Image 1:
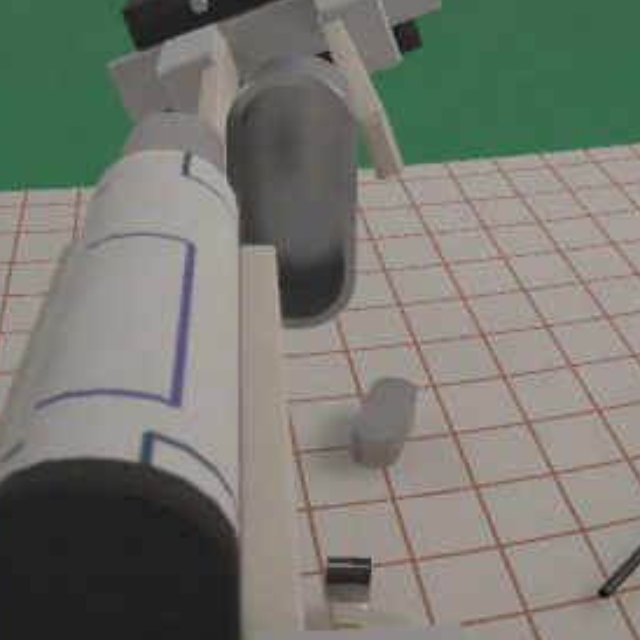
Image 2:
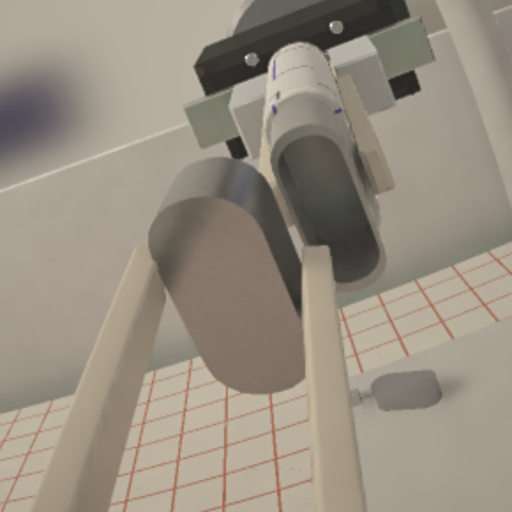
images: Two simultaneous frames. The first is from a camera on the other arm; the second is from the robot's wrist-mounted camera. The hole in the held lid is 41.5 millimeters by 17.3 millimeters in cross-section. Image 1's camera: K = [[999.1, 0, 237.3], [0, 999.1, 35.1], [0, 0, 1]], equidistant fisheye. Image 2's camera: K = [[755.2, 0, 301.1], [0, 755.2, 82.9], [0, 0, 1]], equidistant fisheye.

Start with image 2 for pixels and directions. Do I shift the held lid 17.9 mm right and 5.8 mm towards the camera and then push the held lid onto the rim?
Not yet. Tilt the held lid's rear end 5° right and 6° towards the camera, pivoting on its leading end. Roll it 2° counterclockwise, as seen from its rear end. Then make that move, and slide it straight on.
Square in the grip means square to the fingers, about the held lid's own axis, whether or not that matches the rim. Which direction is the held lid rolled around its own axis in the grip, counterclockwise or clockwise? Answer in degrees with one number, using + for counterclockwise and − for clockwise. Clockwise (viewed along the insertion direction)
19
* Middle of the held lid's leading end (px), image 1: [291, 206]
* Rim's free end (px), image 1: [175, 231]
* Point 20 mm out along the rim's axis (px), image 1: [182, 186]
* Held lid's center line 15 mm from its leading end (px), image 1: [297, 180]
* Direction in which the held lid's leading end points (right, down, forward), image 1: [-0.12, 0.15, -0.98]
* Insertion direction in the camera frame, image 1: [0.00, 0.22, -0.97]
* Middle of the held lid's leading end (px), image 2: [244, 256]
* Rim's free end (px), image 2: [330, 212]
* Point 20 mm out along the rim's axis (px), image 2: [336, 252]
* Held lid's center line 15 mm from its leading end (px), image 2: [234, 298]
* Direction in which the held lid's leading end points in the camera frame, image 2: [0.06, -0.32, 0.94]
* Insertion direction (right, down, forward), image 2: [-0.03, -0.22, 0.98]
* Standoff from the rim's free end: 8.8 mm
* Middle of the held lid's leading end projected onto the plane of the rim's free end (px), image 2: [246, 239]
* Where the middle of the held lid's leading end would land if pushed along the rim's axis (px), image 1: [294, 227]
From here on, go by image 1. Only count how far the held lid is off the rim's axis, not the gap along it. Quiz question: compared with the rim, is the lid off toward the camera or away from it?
Toward it
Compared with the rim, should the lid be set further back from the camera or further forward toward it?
Further back
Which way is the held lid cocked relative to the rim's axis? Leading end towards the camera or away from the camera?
Towards
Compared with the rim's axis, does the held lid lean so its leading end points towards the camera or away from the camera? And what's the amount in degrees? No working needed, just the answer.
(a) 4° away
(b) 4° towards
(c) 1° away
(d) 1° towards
b
